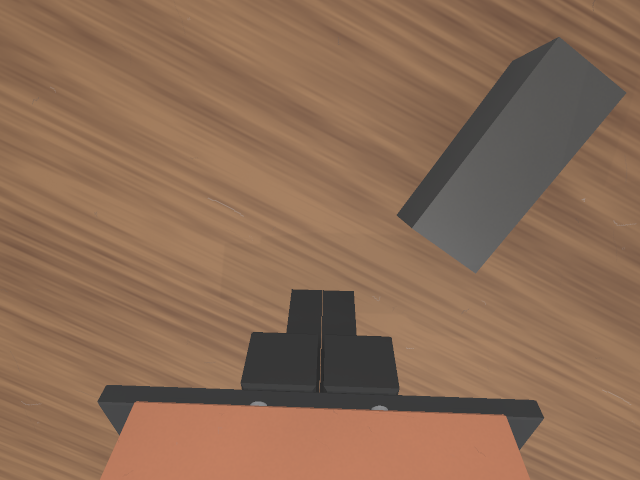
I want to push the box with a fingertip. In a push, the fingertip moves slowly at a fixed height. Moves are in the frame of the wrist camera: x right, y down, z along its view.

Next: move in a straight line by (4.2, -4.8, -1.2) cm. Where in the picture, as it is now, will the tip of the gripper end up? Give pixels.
(435, 179)

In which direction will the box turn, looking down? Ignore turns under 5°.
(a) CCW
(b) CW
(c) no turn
b
